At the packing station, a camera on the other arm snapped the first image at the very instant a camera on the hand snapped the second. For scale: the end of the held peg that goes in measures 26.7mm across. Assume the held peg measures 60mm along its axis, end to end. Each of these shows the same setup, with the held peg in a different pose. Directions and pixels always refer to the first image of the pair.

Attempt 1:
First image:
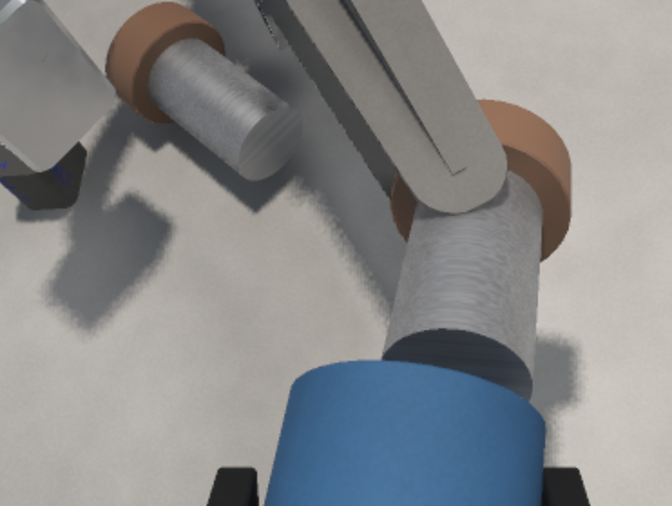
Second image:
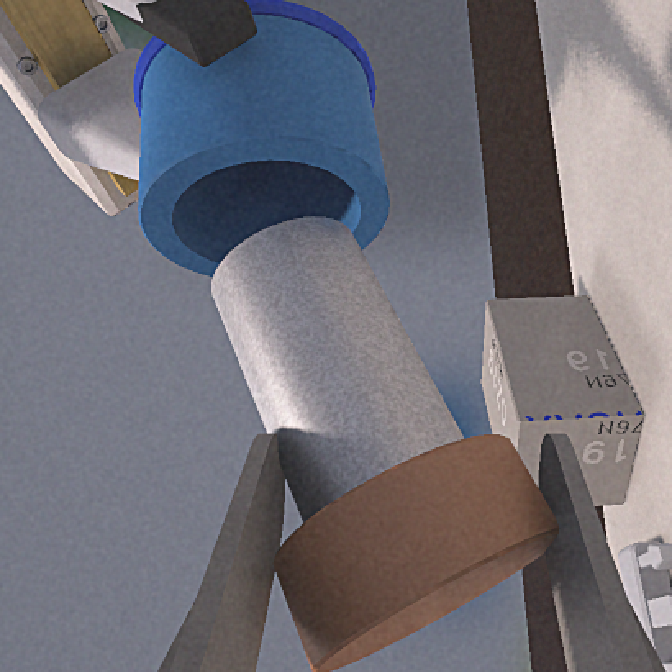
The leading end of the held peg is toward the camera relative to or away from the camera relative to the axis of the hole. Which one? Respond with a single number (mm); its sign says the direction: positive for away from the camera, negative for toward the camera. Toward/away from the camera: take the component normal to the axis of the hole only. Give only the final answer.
0.8

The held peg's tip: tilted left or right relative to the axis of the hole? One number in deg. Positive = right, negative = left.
-1.2

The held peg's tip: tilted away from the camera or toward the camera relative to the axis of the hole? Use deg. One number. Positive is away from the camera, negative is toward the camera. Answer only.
-16.7

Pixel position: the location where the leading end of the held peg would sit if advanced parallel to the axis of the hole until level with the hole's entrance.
(450,419)

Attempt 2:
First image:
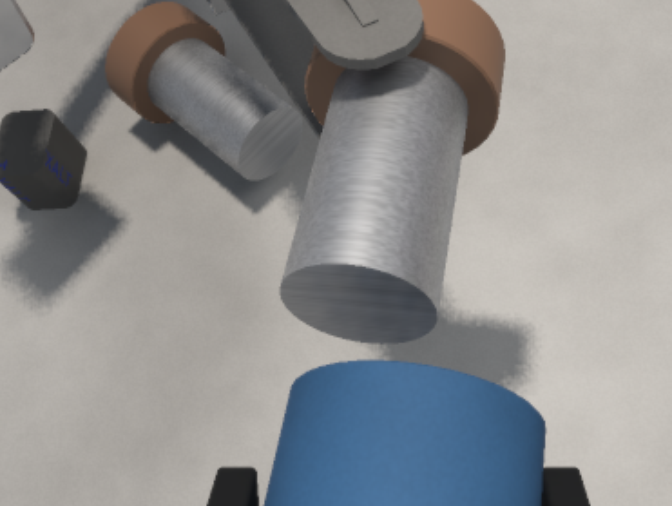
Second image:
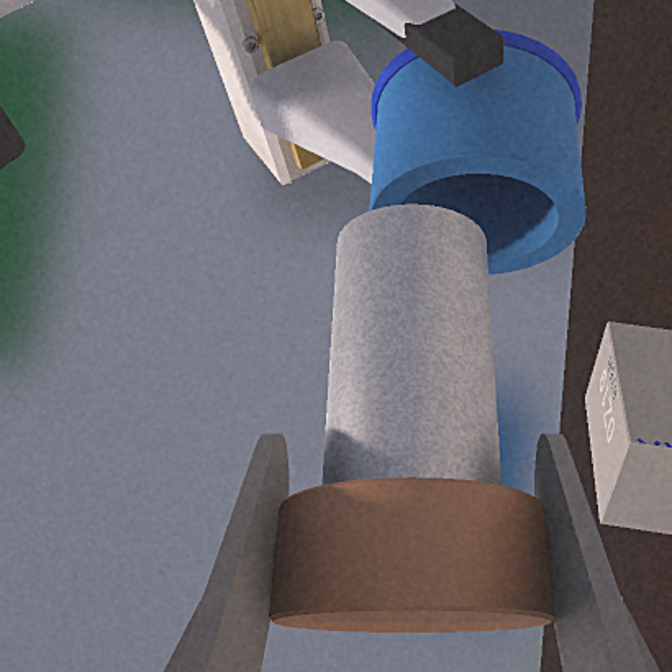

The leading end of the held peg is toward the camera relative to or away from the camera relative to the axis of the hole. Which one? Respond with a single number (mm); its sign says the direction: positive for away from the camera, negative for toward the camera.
-10.3

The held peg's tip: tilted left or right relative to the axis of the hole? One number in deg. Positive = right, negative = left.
-0.5

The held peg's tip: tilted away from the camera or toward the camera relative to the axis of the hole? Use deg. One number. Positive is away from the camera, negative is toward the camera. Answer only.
-2.1

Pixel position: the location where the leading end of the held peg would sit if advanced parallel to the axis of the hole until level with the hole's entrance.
(344,377)
